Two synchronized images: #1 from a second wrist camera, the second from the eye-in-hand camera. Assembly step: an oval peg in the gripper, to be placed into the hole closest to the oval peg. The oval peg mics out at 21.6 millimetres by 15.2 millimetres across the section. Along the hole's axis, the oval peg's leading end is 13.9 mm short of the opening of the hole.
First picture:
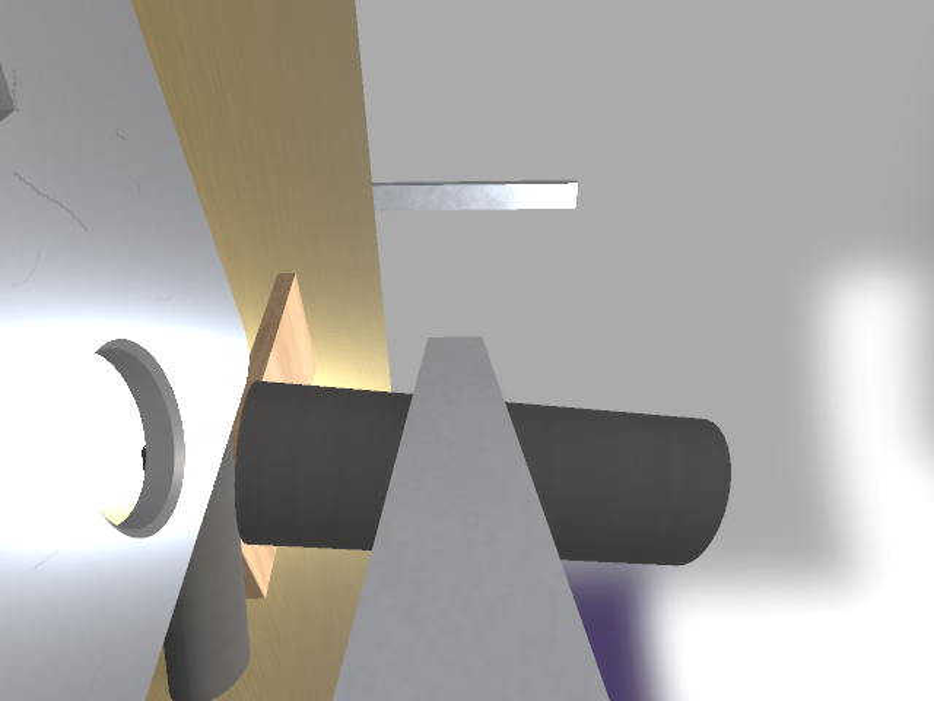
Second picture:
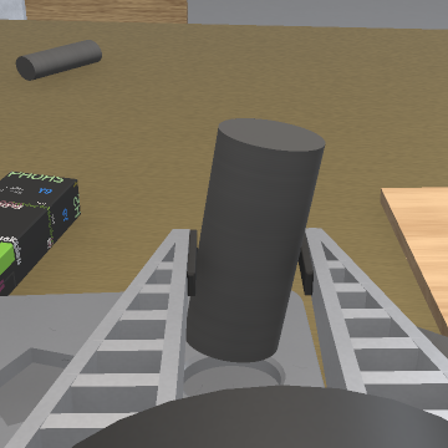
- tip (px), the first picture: (253, 464)
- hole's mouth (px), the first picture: (139, 440)
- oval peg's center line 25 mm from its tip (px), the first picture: (474, 479)
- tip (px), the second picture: (231, 339)
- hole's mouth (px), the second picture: (230, 375)
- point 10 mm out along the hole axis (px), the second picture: (230, 342)
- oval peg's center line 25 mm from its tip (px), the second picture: (249, 245)
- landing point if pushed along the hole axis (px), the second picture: (231, 386)
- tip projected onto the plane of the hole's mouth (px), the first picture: (127, 466)
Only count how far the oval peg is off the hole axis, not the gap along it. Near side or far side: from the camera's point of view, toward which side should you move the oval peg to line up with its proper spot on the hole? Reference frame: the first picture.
Far side
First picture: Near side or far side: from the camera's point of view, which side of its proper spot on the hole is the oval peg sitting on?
Near side
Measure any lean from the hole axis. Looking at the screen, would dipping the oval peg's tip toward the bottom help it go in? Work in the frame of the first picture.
Yes
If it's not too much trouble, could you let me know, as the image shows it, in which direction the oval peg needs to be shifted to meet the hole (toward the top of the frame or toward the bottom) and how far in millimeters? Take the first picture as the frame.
Toward the top of the frame, 3 mm
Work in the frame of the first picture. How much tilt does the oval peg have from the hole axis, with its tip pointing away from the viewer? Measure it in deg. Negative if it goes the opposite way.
-7
